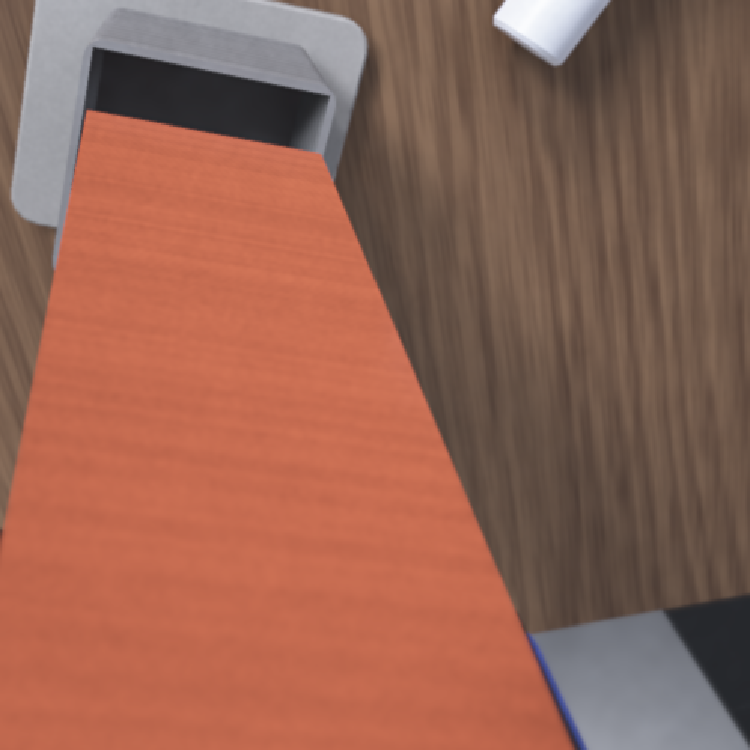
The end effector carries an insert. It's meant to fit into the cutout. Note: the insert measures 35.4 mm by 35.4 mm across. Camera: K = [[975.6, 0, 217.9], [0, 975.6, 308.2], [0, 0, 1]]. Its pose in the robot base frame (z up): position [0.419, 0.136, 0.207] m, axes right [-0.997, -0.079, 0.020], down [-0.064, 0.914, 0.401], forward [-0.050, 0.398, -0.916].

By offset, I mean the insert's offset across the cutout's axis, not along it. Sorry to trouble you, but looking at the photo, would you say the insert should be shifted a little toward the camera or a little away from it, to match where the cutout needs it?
toward

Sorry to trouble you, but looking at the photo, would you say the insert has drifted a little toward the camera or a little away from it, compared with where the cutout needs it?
away

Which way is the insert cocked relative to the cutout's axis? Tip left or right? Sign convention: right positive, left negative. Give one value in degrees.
-2

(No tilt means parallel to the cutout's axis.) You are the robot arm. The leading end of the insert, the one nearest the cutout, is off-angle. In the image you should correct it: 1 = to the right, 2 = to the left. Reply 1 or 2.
1

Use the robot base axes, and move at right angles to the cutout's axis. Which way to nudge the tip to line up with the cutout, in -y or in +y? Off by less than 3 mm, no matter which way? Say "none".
-y

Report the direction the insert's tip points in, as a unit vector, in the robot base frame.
[0.04, -0.09, -0.99]

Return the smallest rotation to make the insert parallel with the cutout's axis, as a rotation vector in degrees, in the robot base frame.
[5, 2, 0]

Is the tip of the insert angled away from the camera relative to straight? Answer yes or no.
no

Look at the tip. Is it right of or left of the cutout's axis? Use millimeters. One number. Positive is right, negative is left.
-0.8

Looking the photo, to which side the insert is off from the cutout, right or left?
Left

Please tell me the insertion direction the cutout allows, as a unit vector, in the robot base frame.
[0.00, 0.00, -1.00]
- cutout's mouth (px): (189, 186)
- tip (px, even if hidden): (183, 235)
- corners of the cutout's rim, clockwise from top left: (93, 46), (330, 95), (275, 310), (58, 270)
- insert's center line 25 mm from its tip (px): (187, 313)
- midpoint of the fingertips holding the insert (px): (211, 632)
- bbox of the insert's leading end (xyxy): [64, 116, 310, 340]
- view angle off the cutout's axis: 16°
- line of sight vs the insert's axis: 25°
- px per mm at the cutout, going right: 6.0
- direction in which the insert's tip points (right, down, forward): [-0.06, -0.49, 0.87]
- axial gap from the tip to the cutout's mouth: 12.6 mm
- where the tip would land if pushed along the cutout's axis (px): (184, 211)
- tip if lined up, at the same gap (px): (189, 209)
